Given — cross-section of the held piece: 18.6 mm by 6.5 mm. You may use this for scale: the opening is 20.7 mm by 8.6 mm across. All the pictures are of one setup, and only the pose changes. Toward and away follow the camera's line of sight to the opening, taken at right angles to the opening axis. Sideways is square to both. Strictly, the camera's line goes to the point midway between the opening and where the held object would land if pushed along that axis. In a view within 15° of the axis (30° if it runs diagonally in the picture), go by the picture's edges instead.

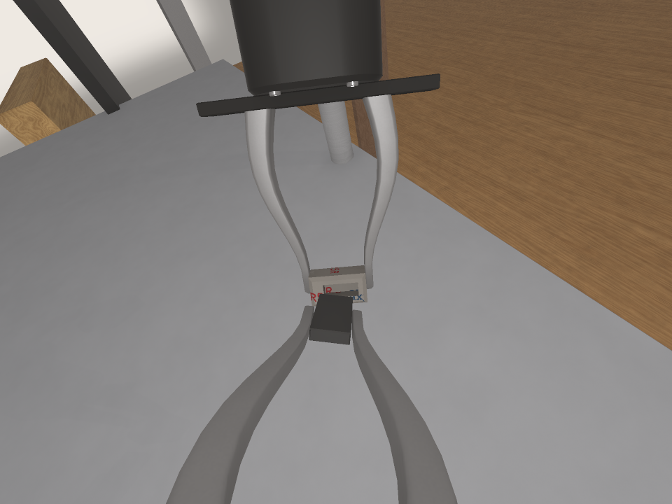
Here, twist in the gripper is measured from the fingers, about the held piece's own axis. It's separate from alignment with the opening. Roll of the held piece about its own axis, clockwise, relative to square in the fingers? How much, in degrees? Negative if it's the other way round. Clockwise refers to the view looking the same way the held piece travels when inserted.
0

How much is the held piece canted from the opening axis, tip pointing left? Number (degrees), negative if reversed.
-3

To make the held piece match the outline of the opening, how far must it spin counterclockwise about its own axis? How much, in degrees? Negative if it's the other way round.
10
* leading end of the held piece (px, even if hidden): x=335, y=300
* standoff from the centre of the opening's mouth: 9.7 mm

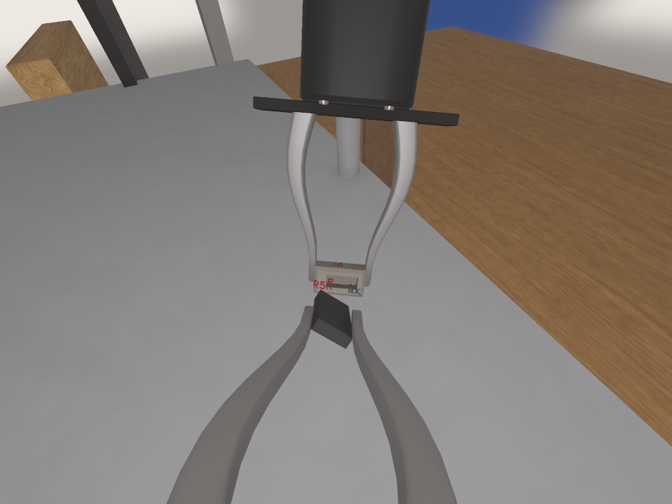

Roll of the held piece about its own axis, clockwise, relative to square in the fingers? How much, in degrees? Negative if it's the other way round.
28

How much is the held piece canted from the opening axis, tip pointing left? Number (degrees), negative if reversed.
3

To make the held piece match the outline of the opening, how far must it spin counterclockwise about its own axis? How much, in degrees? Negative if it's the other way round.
28
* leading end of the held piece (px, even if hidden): x=331, y=301
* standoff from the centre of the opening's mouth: 30.1 mm

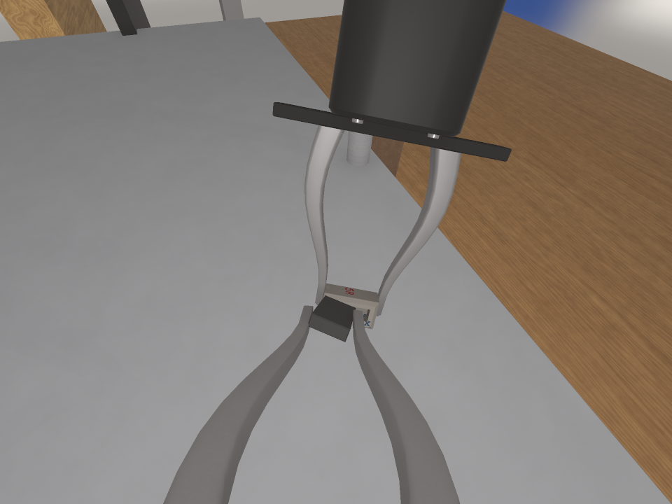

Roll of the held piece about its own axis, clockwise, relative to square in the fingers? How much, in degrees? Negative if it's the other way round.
16

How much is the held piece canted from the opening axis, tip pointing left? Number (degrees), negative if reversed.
-6

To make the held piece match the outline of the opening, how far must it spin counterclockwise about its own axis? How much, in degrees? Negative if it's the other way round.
9
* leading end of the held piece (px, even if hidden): x=338, y=306
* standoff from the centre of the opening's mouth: 10.9 mm

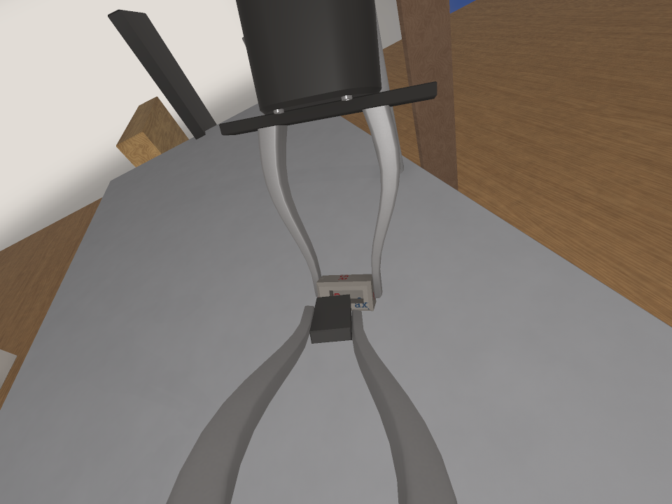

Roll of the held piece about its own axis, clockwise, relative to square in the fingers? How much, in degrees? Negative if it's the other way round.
-12

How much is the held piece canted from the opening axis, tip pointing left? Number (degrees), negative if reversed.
12

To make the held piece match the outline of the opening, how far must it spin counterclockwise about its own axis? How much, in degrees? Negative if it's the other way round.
0
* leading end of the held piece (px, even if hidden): x=334, y=300
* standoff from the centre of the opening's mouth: 12.7 mm

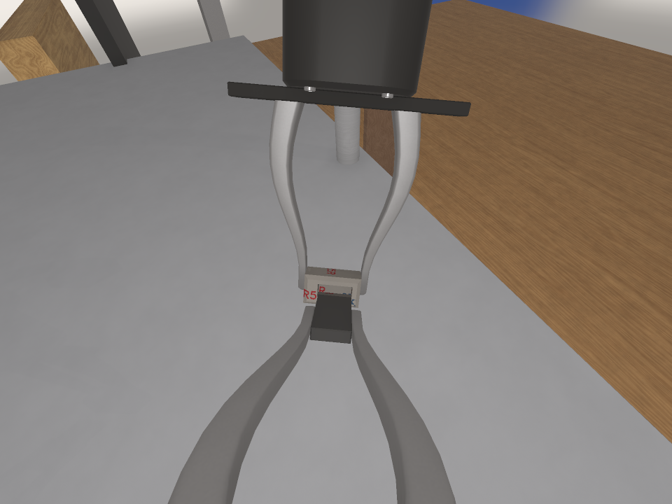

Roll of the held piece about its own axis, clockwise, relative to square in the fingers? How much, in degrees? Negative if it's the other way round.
0

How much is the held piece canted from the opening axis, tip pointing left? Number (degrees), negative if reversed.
0

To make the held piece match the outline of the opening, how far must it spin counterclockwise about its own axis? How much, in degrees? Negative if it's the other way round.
0
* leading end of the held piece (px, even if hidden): x=334, y=300
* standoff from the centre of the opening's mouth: 10.9 mm

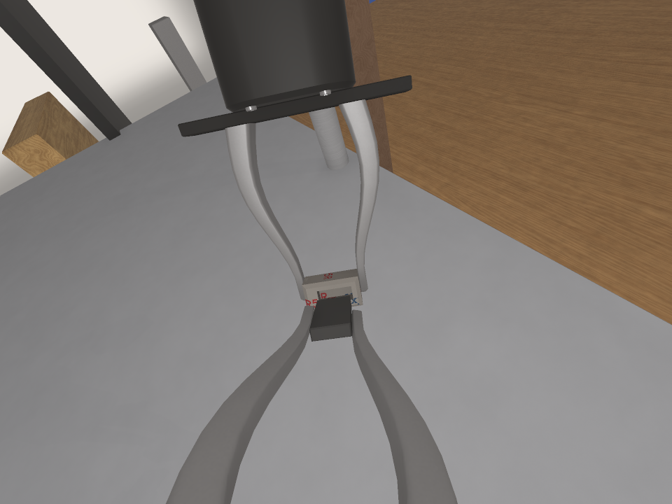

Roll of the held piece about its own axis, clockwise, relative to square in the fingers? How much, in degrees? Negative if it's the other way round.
-14

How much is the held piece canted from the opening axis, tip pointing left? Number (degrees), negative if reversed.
-1

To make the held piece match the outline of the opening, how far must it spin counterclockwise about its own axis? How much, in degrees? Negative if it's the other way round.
1
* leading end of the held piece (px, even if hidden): x=334, y=303
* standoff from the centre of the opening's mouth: 10.1 mm

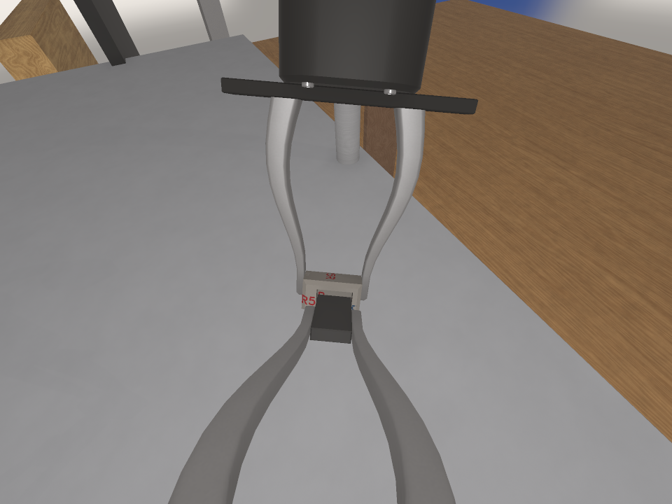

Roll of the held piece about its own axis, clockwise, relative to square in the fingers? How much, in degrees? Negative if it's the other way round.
0

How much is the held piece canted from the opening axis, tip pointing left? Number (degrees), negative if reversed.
0

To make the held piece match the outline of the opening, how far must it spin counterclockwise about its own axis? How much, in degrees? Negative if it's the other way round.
0
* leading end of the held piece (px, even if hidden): x=334, y=300
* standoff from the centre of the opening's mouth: 3.5 mm

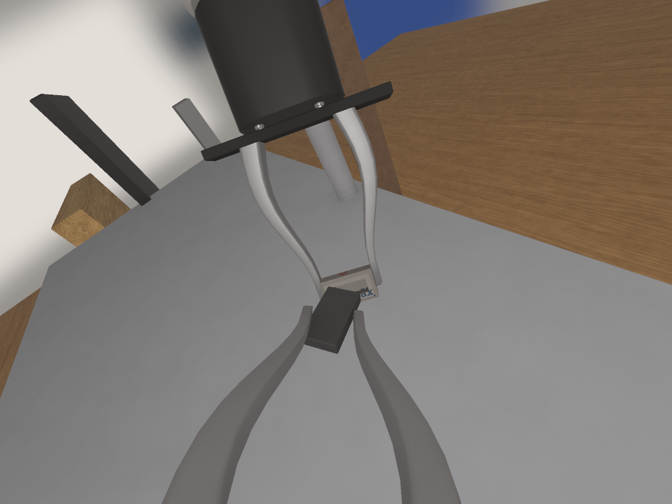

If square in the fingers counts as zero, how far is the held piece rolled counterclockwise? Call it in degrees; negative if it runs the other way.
11

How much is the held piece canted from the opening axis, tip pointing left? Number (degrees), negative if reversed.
-14

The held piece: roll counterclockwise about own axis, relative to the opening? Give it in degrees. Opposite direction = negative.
-18
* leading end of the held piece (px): x=344, y=292
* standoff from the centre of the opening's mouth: 22.0 mm
